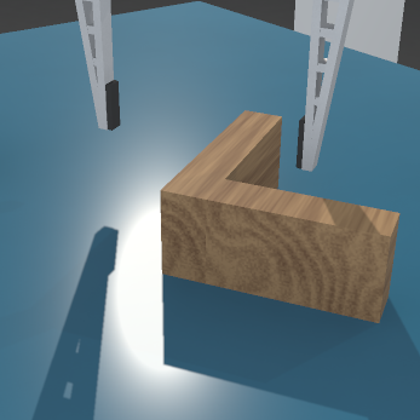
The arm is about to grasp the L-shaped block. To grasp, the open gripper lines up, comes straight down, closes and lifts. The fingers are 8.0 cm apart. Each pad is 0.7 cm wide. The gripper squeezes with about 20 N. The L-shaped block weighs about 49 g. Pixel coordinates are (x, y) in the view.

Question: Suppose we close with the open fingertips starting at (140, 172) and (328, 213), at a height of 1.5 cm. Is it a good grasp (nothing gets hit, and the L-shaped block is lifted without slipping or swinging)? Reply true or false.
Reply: true
